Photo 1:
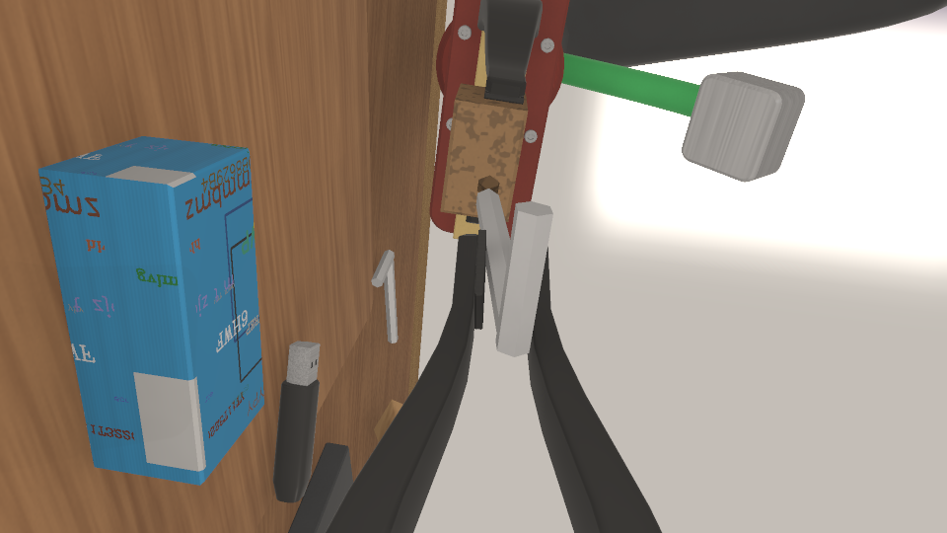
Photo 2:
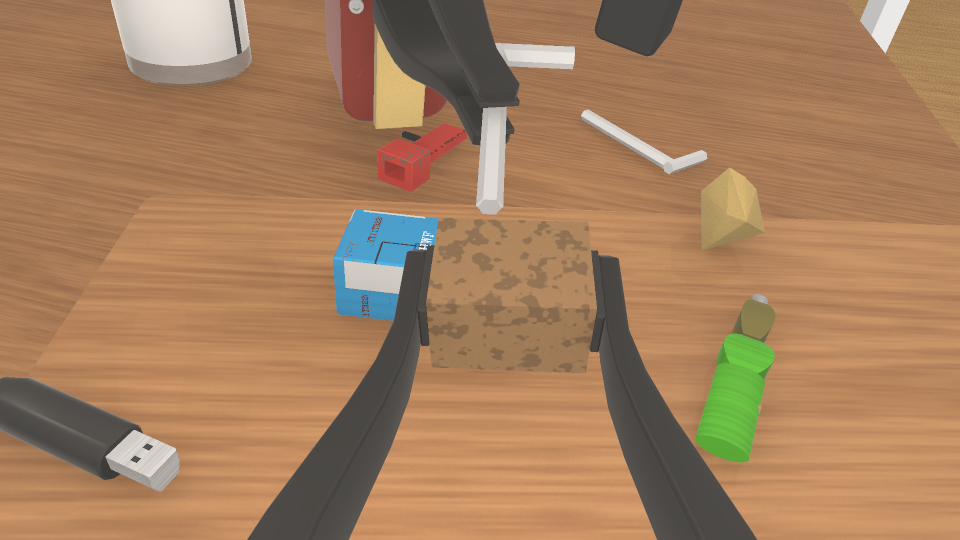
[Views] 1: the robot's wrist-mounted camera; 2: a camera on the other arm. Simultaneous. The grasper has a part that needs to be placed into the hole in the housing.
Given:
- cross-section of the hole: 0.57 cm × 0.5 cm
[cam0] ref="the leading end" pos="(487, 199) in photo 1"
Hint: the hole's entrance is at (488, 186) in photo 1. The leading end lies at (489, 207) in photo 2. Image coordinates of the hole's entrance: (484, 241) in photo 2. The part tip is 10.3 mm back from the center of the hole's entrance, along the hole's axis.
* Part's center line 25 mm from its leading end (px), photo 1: (497, 246)
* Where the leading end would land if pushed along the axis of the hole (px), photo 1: (488, 184)
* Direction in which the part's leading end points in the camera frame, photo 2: [-0.05, 0.77, -0.64]
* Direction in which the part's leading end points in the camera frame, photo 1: [-0.05, -0.44, 0.90]
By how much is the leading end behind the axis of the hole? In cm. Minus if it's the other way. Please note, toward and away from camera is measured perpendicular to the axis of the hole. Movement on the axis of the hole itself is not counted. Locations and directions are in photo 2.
0.00
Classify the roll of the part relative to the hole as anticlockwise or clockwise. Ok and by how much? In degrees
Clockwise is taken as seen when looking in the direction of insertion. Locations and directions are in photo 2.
1.9° anticlockwise
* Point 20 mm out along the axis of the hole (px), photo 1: (485, 217)
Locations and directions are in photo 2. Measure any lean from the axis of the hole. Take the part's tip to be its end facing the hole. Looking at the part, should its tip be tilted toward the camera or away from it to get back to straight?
toward
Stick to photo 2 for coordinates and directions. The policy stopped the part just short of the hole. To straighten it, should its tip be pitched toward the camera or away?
Its tip should be pitched toward the camera.
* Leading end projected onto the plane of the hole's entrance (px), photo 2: (487, 241)
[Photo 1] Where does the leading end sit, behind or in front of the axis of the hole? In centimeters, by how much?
0.05 cm in front
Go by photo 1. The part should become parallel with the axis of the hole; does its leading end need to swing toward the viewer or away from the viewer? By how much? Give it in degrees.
0.6° away
